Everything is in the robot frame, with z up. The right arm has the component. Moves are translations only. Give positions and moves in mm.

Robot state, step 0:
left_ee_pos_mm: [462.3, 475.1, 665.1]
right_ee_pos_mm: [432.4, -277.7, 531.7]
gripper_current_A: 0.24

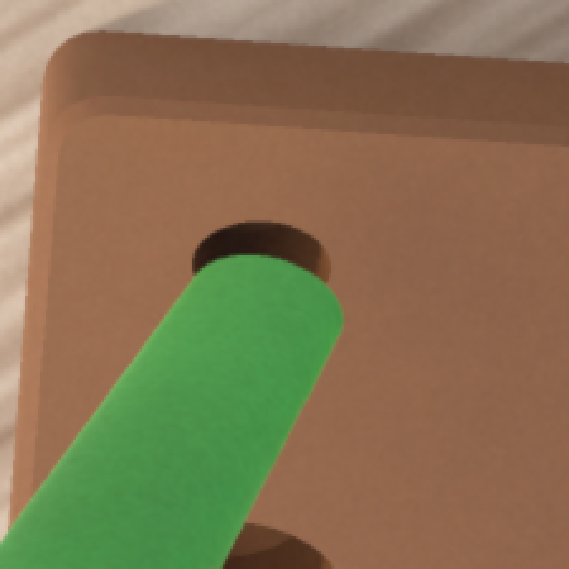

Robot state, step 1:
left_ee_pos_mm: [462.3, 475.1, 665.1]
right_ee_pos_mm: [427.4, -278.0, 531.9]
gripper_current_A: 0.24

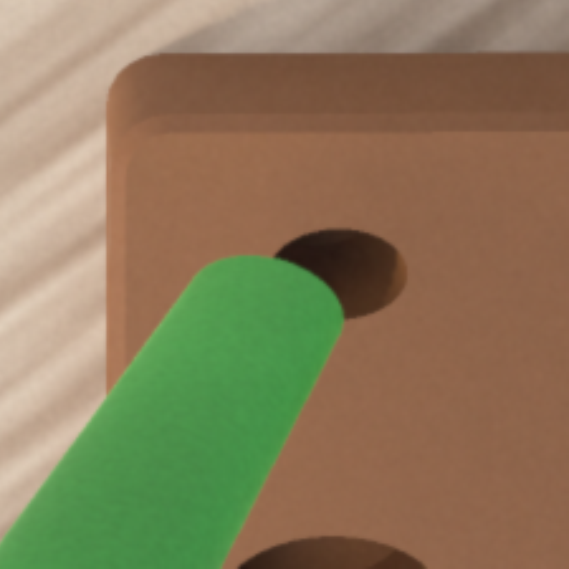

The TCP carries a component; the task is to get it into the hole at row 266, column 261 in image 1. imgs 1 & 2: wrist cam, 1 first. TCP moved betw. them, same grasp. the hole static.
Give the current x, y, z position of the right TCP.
[427.4, -278.0, 531.9]
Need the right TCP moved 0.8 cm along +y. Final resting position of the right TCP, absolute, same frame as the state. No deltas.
[427.4, -270.0, 531.9]
